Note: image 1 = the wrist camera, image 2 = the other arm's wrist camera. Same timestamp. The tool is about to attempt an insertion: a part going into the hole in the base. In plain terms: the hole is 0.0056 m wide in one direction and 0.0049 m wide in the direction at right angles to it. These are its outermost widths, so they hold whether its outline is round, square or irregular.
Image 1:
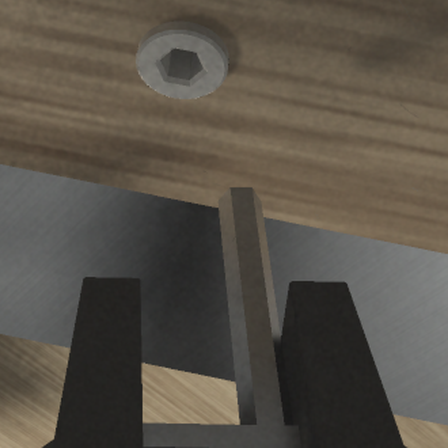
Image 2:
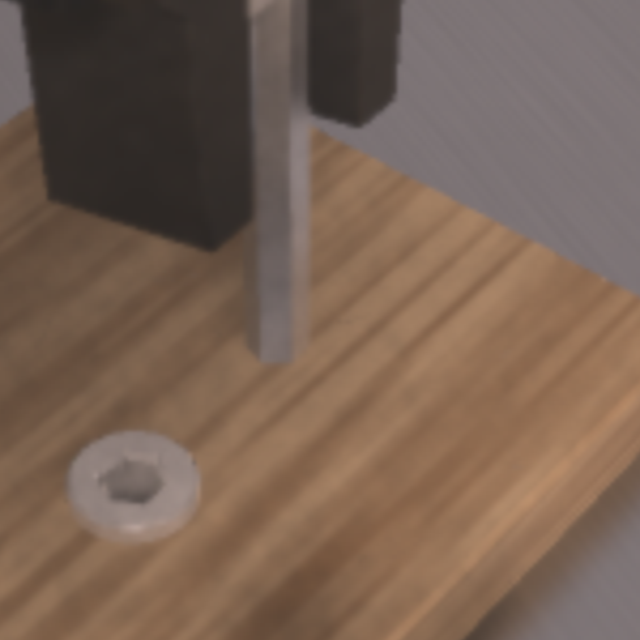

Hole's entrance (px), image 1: (181, 67)
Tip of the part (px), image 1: (239, 199)
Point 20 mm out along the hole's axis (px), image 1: (164, 182)
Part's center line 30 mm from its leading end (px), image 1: (263, 400)
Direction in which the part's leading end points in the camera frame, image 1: [0.02, -0.58, 0.81]
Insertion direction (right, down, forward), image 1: [0.15, -0.66, 0.74]
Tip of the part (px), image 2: (277, 350)
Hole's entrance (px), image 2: (132, 477)
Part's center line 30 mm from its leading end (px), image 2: (273, 31)
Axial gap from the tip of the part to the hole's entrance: 13.0 mm
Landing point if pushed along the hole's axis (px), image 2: (275, 455)
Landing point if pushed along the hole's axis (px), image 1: (245, 126)

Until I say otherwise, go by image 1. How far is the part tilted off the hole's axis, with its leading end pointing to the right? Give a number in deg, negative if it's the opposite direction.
-7.5

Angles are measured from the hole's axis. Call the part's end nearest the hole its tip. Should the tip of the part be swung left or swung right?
It should be swung right.

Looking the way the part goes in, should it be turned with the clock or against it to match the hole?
With it

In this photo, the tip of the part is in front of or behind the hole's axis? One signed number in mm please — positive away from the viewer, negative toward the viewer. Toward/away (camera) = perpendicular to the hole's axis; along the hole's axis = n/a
9.1

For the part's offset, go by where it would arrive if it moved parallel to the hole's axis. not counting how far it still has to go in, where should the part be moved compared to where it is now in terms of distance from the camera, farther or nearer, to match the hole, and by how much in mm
nearer, 9.1 mm

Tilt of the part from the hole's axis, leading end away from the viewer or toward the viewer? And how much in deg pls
Away, 6.2 deg

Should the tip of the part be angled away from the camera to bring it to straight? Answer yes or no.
no

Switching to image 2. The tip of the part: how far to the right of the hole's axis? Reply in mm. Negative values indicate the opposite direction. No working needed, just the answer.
12.6

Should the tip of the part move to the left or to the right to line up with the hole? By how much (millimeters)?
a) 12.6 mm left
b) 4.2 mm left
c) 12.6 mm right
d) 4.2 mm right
a
